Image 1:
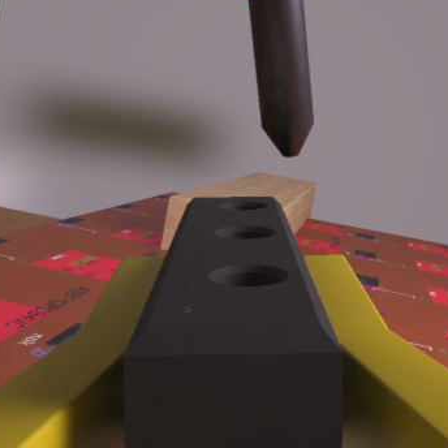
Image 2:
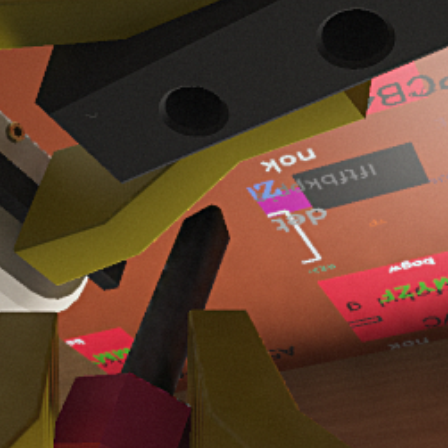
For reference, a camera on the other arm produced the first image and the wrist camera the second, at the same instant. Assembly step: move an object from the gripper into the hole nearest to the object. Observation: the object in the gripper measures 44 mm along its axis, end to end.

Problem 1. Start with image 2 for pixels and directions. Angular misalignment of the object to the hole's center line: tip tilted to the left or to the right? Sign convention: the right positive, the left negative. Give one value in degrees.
11.0

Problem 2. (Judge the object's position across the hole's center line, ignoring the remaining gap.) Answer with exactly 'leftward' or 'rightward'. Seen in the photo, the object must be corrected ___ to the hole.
leftward

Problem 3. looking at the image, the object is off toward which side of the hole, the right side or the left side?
the right side

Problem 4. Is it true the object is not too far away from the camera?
No

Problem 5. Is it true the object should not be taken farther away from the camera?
Yes
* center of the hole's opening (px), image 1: (248, 275)
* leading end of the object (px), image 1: (290, 155)
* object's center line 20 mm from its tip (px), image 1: (277, 13)
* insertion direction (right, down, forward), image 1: [0.00, 1.00, 0.06]
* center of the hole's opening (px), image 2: (193, 112)
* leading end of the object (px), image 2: (214, 210)
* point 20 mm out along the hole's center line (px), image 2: (178, 206)
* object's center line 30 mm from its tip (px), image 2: (148, 379)
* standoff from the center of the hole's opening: 16.9 mm
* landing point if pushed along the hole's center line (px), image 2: (224, 131)
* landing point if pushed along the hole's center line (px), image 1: (290, 271)

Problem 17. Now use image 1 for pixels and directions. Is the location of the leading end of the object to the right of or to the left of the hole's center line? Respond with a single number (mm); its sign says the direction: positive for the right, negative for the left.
5.9

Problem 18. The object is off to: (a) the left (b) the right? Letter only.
b
